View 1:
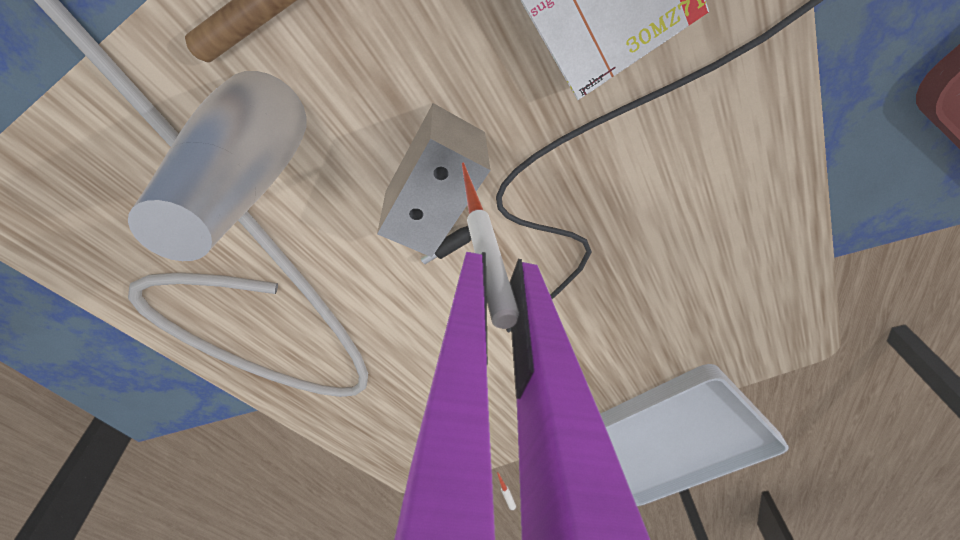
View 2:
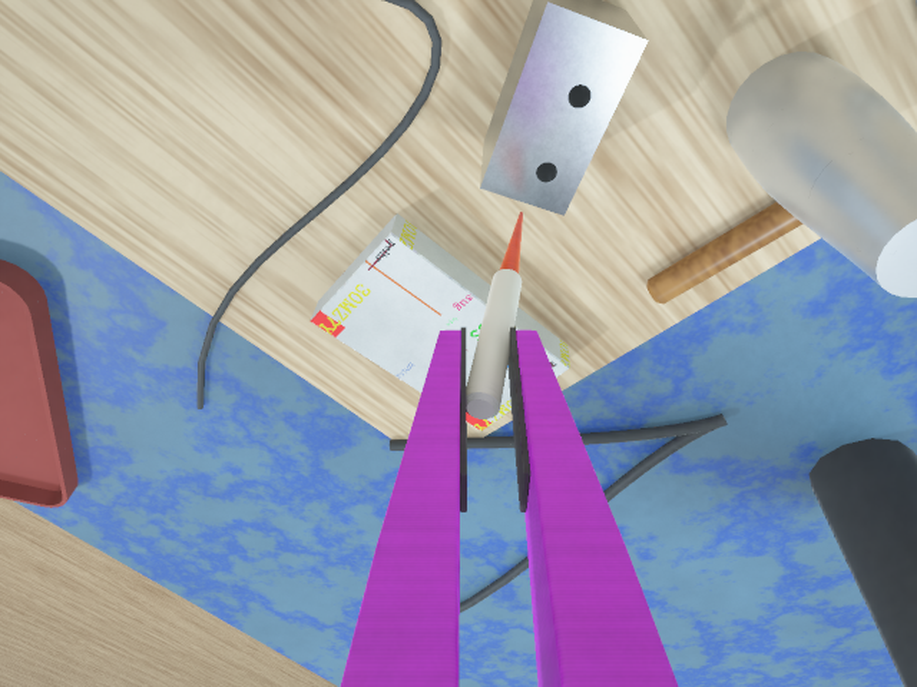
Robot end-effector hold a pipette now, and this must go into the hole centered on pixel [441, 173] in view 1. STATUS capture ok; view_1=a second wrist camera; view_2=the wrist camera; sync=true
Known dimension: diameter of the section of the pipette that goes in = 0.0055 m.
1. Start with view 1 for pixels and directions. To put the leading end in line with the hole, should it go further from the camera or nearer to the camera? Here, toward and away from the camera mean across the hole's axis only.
Further
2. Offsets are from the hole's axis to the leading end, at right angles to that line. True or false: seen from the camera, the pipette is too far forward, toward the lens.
True
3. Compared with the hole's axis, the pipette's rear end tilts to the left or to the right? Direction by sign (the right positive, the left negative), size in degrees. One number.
+6
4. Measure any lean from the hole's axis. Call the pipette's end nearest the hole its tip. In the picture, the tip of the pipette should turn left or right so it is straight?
right
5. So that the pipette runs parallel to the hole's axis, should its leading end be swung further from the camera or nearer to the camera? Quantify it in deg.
1° further
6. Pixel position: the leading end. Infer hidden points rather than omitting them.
(463, 163)
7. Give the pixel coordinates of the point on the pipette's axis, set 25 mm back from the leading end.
(472, 198)
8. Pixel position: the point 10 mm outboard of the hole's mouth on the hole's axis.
(440, 185)
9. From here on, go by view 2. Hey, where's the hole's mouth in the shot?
(546, 172)
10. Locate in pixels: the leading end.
(521, 213)
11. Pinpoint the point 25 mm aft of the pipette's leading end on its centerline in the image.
(512, 255)
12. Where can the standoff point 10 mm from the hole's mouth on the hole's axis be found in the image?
(548, 186)
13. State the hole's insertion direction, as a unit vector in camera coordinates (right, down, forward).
[0.05, -0.64, 0.77]
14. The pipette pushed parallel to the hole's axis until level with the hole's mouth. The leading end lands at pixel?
(521, 202)
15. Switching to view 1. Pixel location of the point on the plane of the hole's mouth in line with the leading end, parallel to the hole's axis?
(462, 155)
